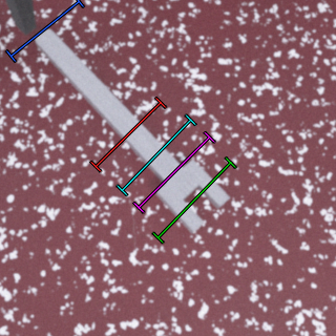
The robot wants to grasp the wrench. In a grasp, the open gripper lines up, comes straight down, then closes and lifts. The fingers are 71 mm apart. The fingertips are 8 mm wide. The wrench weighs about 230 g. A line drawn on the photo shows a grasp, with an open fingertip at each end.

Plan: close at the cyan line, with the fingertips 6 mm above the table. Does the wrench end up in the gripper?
Yes
